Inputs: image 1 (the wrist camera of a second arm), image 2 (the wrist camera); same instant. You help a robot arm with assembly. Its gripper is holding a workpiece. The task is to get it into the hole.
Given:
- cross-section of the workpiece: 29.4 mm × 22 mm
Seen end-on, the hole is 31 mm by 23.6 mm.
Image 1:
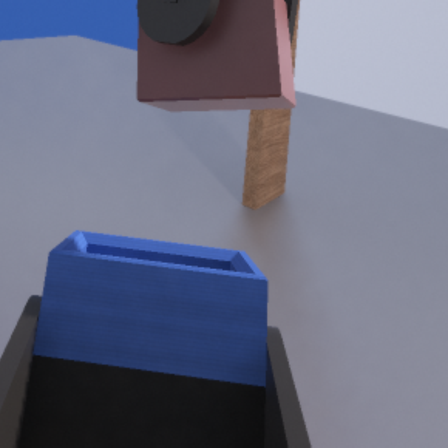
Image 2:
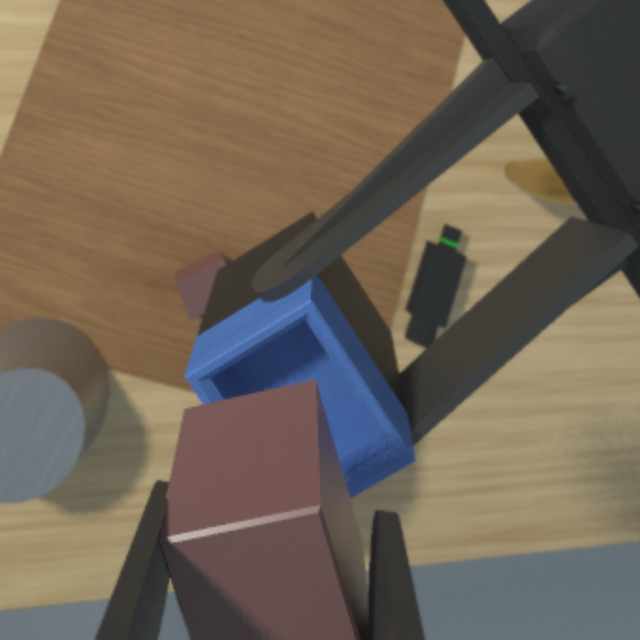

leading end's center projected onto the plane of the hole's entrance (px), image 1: x=210, y=259
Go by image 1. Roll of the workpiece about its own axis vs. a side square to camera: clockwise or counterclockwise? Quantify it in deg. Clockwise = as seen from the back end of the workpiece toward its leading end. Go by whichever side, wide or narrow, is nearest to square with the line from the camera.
clockwise, 13°
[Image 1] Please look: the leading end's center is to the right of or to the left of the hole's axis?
right
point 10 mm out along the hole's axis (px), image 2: x=297, y=454
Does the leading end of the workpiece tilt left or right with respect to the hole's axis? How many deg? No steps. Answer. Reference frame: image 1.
right, 6°
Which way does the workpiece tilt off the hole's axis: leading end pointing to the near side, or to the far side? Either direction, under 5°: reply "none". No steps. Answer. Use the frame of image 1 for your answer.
none
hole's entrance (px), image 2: x=298, y=419
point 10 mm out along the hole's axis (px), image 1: x=163, y=194
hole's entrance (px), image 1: x=158, y=250
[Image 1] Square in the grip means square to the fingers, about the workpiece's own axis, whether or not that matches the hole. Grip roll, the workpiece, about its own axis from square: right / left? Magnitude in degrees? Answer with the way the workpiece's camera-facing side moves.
right, 19°
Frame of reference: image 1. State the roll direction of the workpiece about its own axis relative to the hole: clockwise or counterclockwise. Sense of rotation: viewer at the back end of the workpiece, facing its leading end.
clockwise
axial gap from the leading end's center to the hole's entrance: 28.2 mm
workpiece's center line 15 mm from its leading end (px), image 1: x=216, y=34
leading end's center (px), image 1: x=219, y=105
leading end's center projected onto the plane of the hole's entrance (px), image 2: x=282, y=369
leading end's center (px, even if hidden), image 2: x=274, y=472
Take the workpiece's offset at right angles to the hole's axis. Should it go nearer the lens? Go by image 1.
No
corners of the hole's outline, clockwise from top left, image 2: x=208, y=383, x=305, y=324, x=390, y=455, x=292, y=512
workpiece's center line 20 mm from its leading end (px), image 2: x=269, y=594
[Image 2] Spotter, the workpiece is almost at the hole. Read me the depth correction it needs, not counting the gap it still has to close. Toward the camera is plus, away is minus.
-9.8 mm
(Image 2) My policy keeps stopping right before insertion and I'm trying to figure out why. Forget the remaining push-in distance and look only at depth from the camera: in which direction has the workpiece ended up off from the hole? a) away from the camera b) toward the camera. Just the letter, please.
b
